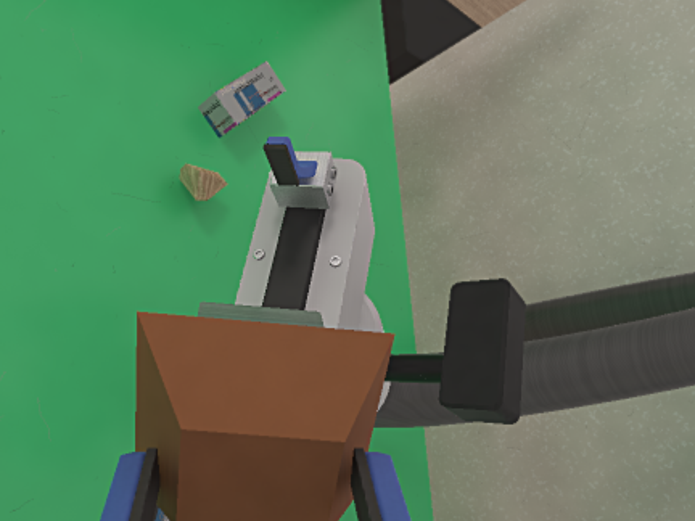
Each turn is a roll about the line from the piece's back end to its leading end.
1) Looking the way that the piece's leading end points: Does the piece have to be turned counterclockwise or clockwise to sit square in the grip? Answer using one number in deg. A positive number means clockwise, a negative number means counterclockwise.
-6

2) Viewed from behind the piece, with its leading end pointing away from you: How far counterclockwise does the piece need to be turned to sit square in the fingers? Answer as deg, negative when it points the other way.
+6

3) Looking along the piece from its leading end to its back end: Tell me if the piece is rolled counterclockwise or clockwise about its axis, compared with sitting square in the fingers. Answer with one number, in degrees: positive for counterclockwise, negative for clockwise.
+6

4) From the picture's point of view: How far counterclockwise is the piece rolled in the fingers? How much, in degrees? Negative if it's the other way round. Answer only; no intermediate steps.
-6
